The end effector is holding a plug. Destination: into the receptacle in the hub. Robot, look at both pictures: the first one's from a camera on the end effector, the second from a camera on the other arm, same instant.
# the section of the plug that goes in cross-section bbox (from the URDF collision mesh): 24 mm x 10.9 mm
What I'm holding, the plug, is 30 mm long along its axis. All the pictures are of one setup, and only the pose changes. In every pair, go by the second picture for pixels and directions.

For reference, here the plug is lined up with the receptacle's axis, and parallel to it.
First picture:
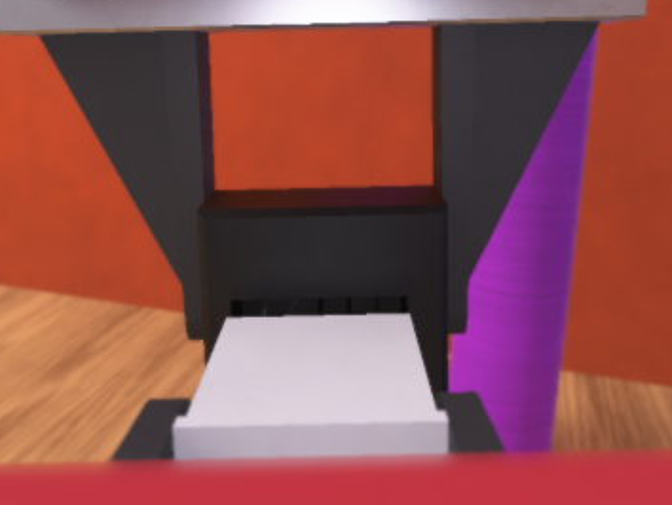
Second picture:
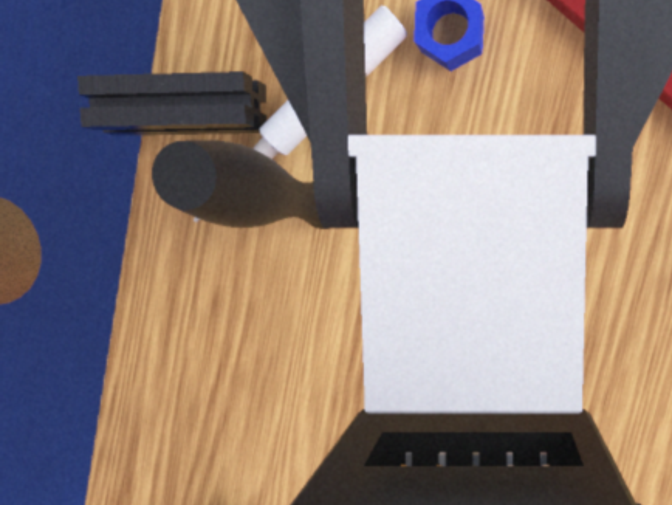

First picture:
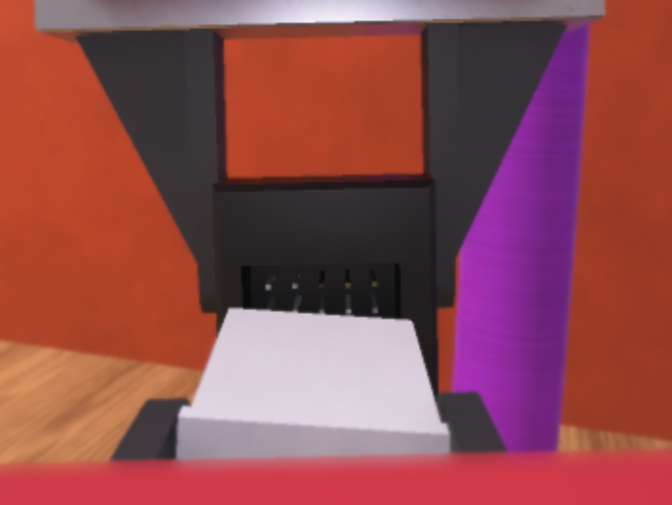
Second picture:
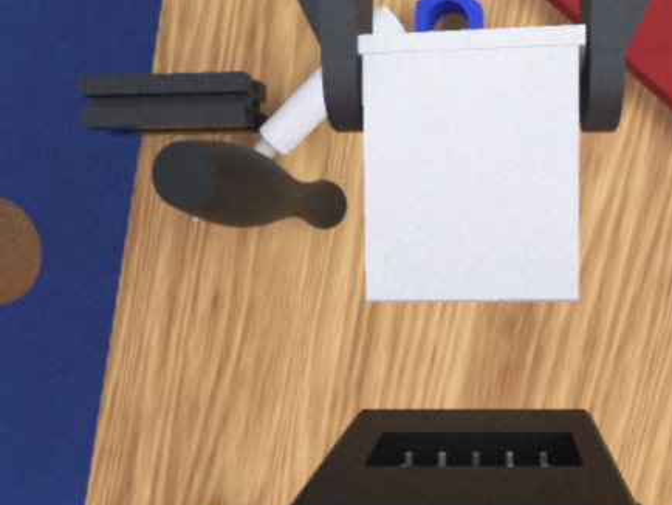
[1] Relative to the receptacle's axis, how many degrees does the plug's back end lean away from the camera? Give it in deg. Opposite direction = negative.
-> +6

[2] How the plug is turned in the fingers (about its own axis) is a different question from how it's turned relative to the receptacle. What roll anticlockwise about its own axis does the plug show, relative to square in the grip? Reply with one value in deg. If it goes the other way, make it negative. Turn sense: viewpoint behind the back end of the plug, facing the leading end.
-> -6

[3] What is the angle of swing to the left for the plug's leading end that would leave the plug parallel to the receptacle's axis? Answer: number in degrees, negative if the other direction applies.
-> 0

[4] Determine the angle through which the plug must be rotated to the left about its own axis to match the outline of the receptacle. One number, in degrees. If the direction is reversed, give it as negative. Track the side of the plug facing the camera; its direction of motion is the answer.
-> -6

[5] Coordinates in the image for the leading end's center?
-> (476, 301)

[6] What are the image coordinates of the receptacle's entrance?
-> (475, 447)

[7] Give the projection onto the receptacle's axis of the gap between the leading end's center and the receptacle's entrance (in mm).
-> 17.5

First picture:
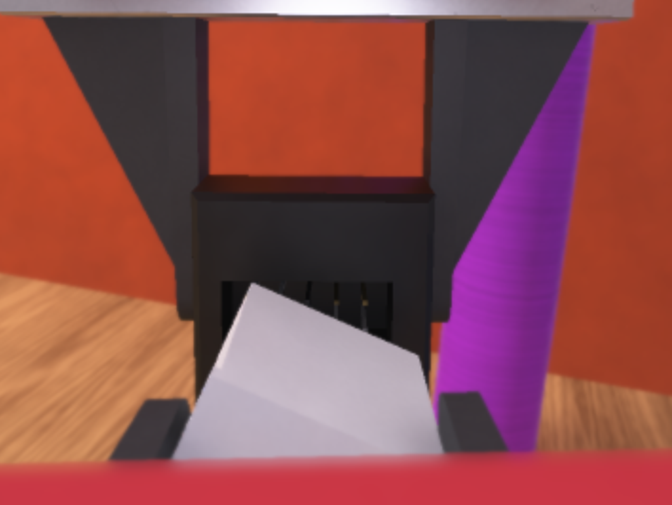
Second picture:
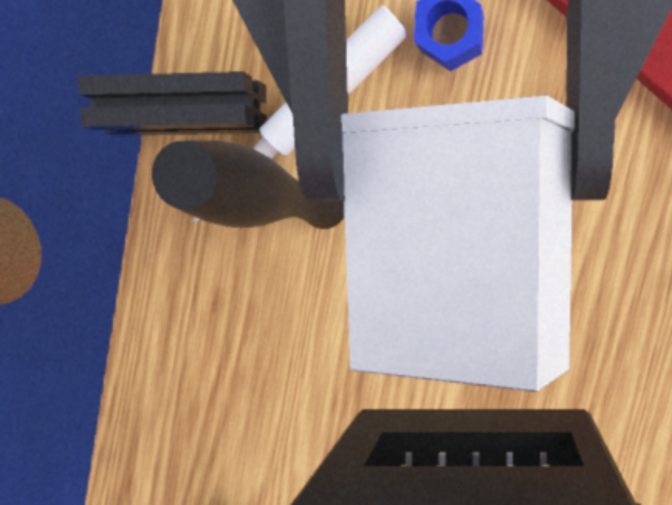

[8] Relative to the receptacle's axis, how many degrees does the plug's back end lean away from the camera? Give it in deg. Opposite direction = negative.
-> 0

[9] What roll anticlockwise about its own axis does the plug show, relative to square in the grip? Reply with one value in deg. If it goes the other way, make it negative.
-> -26

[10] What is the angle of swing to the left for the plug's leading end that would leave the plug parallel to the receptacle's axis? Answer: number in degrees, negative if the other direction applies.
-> 0

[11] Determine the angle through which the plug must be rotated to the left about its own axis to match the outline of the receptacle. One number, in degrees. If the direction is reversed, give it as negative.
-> -24

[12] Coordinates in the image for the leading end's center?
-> (459, 371)

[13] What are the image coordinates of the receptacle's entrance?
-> (475, 447)

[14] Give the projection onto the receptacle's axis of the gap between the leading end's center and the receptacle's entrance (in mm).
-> 9.2

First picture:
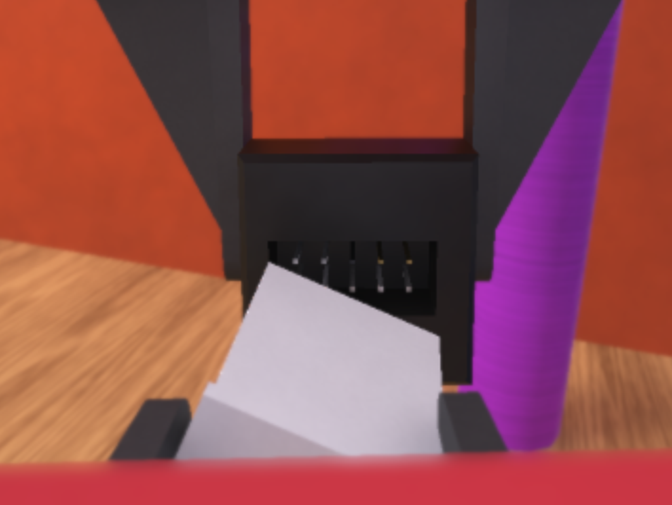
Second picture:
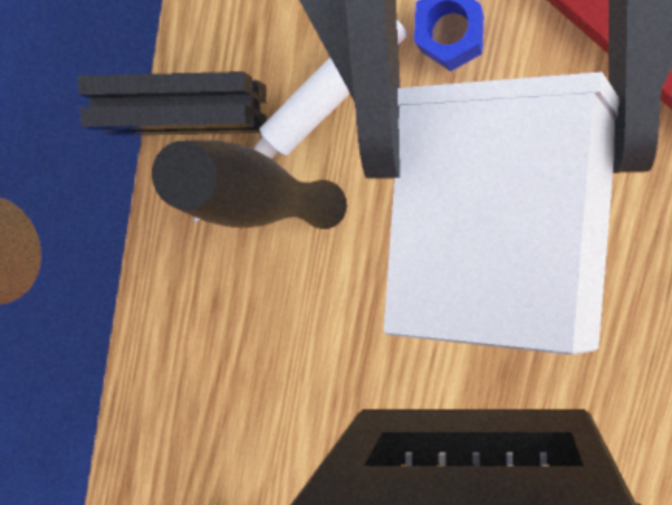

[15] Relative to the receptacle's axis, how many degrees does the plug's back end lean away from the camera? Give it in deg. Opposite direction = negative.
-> +7

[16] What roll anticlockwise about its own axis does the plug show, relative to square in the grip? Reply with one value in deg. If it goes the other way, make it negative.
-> -25

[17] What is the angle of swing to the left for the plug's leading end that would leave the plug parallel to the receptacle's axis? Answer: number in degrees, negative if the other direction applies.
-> -5

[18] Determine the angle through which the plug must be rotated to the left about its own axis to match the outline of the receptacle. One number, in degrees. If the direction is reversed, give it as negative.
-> -24

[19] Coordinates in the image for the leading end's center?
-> (491, 342)

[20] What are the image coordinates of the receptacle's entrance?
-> (475, 447)

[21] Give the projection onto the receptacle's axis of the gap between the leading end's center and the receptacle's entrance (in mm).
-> 12.3
